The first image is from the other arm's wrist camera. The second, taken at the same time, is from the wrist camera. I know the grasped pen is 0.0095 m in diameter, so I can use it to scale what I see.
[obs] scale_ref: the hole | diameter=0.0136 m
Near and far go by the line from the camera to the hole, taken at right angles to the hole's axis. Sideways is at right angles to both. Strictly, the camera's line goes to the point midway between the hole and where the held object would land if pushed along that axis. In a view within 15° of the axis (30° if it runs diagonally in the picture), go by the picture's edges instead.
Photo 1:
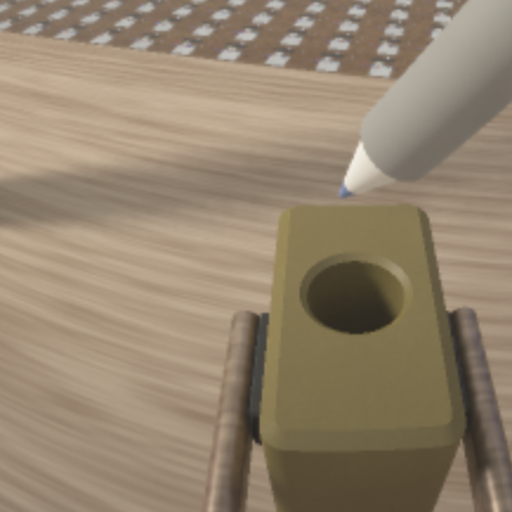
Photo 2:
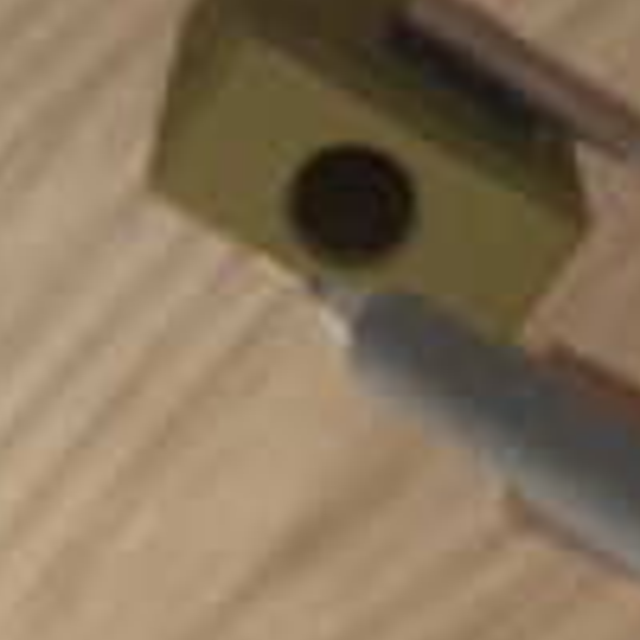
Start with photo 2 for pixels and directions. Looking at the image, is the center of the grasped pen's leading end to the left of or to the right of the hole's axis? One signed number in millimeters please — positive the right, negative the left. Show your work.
Leading end at (308, 285), hole at (354, 207)
Gap along the axis ≈ 14.3 mm
Pushed straight in, it lands at (311, 203)
Its miss has a component of 43.9 px to the left
Scale that way ≈ 9.49 px/mm
Offset = 43.9 / 9.49 = 4.6 mm
Answer: -4.6

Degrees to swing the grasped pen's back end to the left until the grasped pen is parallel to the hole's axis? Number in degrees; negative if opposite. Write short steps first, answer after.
Leading end at (308, 285)
30 mm back along its center line: (494, 409)
If it were straight, that would be at (311, 502)
The difference has a component of 188.7 px to the right
At about 12.08 px/mm, that's 188.7 / 12.08 = 15.6 mm
Its back end leans asin(15.6 / 30) = 31° that way, so its leading end points to the left
Answer: +31

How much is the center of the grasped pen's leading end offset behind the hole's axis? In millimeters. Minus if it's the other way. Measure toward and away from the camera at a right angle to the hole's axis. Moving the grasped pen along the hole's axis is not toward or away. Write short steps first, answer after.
Photo 2: leading end at (308, 285), hole at (354, 207)
Photo 1: leading end at (342, 194), hole at (356, 291)
Let g be the gap along the axis, d the offset away from photo 2's camera, and s the offset to the right in photo 2
s ≈ -4.6 mm
In photo 2 it looks 7.2 mm out along the axis: 0.52 g + 0.85 d + 0.02 s = 7.2
In photo 1 it looks 12.3 mm out along the axis: 0.65 g - 0.41 d - 0.64 s = 12.3
Solving: g = 14.3 mm, d = -0.2 mm
Answer: -0.2
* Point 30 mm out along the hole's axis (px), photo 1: (363, 109)
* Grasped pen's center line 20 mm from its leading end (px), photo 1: (425, 117)
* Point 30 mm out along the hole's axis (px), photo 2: (360, 393)
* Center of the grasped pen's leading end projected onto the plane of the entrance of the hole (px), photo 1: (340, 269)

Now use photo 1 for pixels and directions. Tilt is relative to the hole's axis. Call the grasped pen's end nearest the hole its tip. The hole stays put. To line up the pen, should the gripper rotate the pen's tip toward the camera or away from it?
Rotate the tip 23° toward the camera.
